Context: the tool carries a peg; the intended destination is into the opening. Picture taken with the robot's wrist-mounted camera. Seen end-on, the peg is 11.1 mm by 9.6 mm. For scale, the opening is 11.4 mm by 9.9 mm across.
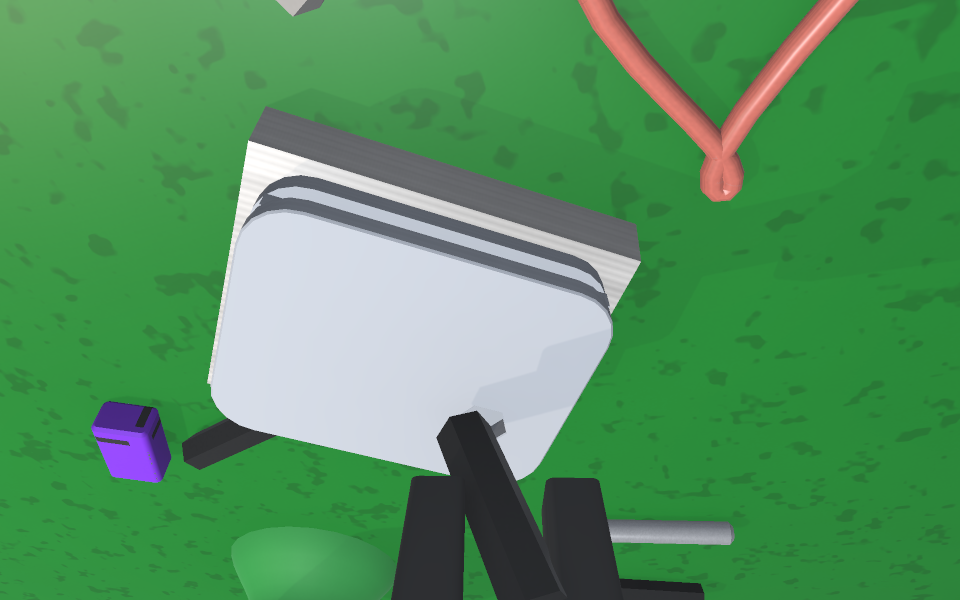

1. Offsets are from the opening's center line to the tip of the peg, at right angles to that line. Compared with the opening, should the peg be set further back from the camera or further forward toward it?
Further back
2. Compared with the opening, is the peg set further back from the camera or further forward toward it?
Further forward
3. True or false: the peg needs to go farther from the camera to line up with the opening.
True
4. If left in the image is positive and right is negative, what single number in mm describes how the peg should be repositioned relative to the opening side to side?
-3.3 mm
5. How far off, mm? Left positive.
3.3 mm
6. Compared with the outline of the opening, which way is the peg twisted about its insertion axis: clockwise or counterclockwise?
It's twisted counterclockwise.
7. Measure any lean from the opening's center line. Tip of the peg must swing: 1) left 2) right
2
